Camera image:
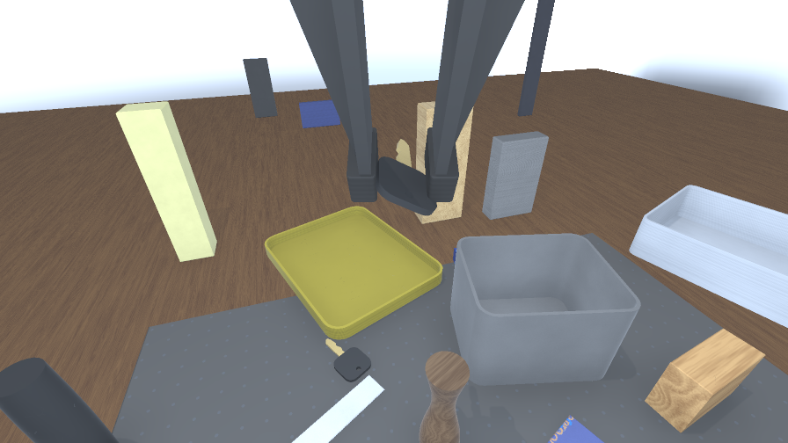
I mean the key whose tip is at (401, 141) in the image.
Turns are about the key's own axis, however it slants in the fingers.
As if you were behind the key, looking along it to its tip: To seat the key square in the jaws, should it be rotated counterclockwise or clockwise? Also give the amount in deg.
counterclockwise, 29 deg

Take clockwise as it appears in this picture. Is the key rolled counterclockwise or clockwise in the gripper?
clockwise

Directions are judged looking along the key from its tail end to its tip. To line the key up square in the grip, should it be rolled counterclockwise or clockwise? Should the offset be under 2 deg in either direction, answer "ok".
counterclockwise
